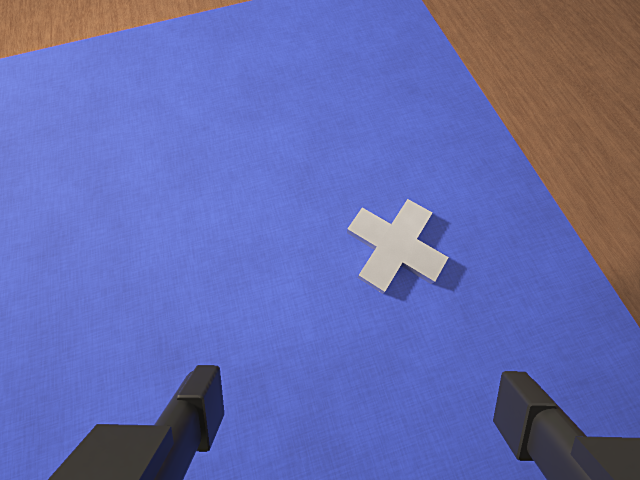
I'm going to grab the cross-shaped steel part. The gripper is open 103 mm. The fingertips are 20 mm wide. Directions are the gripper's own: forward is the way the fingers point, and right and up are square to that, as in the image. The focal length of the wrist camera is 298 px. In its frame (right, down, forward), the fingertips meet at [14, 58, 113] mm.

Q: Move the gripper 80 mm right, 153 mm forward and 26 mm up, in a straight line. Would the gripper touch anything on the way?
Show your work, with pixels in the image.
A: Path of the gripper's tip: [357, 393] to [436, 233]
Height above the table: 146 mm to 35 mm
Nothing is in the way.
Answer: No.
